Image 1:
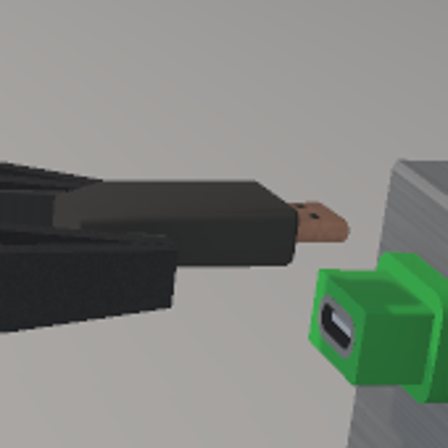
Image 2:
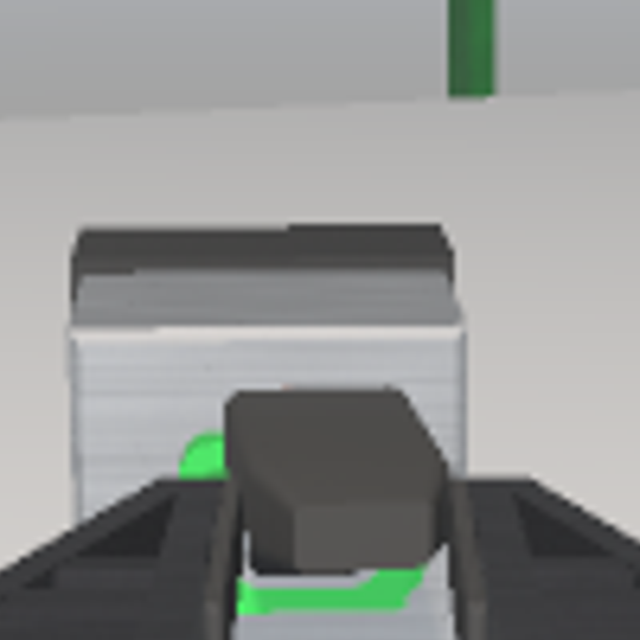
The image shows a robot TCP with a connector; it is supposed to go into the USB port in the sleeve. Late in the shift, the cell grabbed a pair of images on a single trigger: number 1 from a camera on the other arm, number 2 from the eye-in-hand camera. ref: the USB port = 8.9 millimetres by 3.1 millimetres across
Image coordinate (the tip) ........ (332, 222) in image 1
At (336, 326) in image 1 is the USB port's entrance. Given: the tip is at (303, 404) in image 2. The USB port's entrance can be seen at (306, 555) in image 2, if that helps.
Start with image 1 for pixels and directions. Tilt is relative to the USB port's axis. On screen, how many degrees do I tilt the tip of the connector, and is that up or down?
2°, down

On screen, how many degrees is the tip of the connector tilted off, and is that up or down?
2°, up

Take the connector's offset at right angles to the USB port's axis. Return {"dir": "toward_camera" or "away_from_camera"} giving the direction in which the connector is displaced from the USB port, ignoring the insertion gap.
{"dir": "toward_camera"}

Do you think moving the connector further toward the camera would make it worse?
Yes

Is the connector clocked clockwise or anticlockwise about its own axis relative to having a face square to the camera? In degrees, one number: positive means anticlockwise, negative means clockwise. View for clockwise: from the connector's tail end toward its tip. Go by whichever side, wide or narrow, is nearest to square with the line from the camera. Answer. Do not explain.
-18

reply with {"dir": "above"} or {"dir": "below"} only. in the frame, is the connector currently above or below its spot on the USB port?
{"dir": "above"}

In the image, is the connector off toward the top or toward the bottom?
Top

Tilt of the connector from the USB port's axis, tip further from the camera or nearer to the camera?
Further

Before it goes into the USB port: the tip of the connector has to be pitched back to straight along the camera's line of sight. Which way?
Toward the lens
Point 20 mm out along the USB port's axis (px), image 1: (163, 325)
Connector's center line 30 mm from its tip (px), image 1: (70, 224)
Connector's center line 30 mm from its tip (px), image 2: (362, 534)
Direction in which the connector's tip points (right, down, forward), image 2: [-0.13, -0.28, 0.95]
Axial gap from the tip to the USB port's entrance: 2.1 mm
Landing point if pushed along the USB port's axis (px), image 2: (302, 396)
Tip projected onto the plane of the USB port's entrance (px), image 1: (351, 222)
